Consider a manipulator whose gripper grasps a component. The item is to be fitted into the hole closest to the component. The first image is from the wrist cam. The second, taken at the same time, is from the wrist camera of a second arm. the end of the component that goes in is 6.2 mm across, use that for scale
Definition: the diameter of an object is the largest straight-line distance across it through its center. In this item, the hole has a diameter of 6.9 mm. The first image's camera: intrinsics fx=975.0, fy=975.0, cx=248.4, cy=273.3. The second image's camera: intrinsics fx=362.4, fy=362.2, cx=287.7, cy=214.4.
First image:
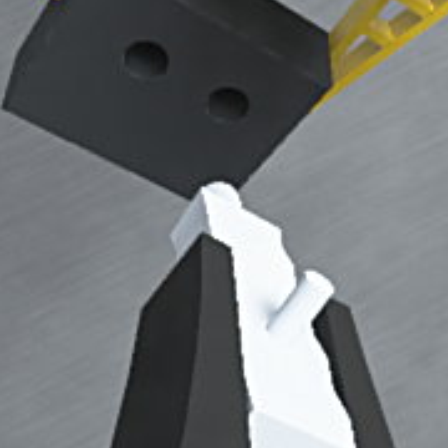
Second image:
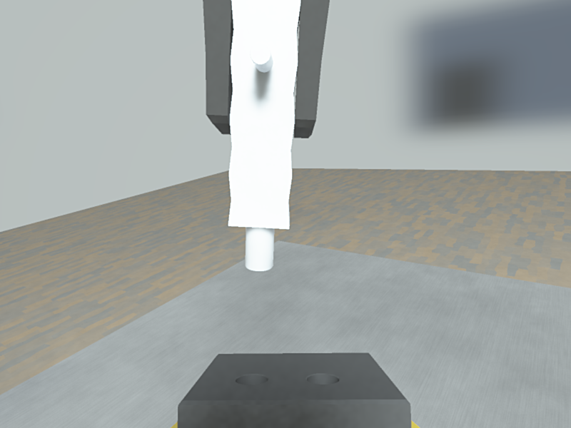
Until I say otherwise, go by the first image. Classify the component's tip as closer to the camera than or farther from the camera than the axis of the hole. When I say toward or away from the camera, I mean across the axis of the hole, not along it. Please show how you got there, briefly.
The first image: tip at (217, 201), hole at (227, 105)
The second image: tip at (259, 266), hole at (251, 379)
Let g be the gap along the axis, d the offset away from the first image's camera, and s the offset to the right in the first image
s ≈ -1.2 mm
In the first image it looks 13.7 mm out along the axis: 0.6 g + 0.8 d + 0.01 s = 13.7
In the second image it looks 22.8 mm out along the axis: 0.95 g + 0.27 d - 0.13 s = 22.8
Solving: g = 24.1 mm, d = -0.9 mm
Answer: Closer
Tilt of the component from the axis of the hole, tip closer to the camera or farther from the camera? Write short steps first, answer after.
If it were straight, the component would be seen about 43° from end-on
It's seen about 25° from end-on
Its tail end leans 43 - 25 = 18° closer to the camera, so its tip points farther from the camera
Answer: Farther
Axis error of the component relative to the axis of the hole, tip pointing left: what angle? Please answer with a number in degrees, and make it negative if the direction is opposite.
7
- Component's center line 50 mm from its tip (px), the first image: (270, 409)
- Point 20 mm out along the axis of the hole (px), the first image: (225, 188)
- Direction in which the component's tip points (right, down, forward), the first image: [-0.14, -0.48, 0.87]
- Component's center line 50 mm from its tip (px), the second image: (267, 21)
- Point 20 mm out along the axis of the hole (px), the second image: (252, 284)
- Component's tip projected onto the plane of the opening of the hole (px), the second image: (259, 379)
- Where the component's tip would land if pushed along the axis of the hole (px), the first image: (220, 100)
